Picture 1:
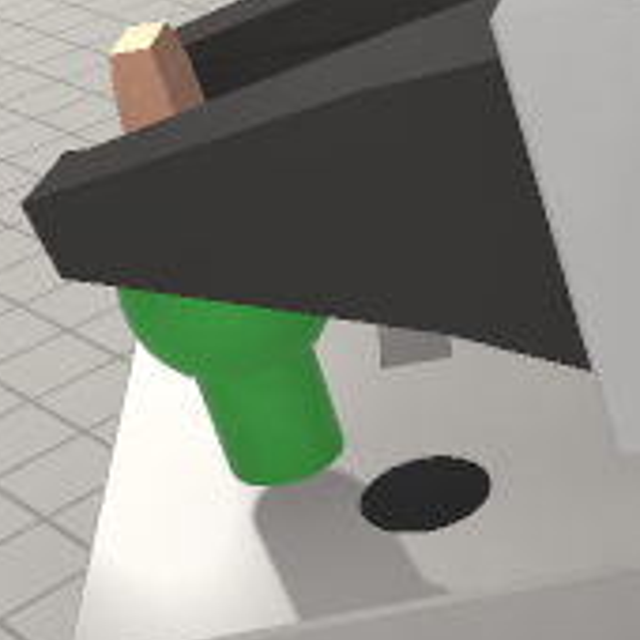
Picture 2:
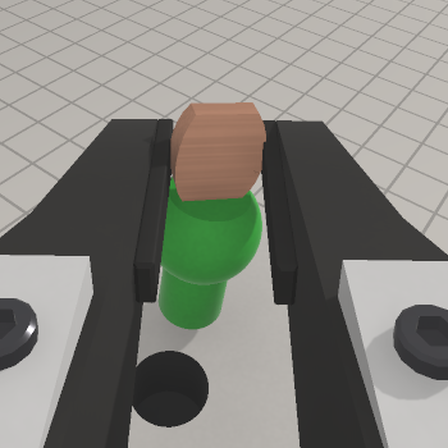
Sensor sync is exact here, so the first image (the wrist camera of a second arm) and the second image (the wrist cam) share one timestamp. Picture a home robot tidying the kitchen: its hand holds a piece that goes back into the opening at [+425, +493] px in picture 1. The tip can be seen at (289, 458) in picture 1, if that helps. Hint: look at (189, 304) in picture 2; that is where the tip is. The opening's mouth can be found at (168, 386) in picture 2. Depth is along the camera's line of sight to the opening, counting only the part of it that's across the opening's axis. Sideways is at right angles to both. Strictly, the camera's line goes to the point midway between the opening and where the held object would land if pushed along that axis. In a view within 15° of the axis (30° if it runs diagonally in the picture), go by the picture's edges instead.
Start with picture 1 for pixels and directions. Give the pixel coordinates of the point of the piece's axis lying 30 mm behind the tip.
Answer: (176, 144)
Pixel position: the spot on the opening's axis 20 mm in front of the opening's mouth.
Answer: (375, 301)
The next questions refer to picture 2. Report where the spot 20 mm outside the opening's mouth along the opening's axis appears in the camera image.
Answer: (172, 301)
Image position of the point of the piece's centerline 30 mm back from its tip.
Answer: (216, 159)
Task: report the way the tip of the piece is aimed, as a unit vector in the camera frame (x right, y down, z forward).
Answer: [-0.14, 0.87, 0.48]
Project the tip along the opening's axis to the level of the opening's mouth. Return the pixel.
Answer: (189, 313)
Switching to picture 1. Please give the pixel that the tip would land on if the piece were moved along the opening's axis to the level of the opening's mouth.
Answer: (296, 479)
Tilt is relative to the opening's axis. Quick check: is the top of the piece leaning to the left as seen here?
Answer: Yes.
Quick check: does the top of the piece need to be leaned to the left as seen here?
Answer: No.
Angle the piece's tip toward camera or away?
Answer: away
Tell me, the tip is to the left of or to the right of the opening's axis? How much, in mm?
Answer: left, 10.9 mm
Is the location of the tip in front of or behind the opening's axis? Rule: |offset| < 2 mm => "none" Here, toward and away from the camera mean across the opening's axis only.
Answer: behind
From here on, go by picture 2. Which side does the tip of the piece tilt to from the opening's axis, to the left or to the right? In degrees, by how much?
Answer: left, 5 deg
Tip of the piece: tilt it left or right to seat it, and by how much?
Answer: Right by 5°
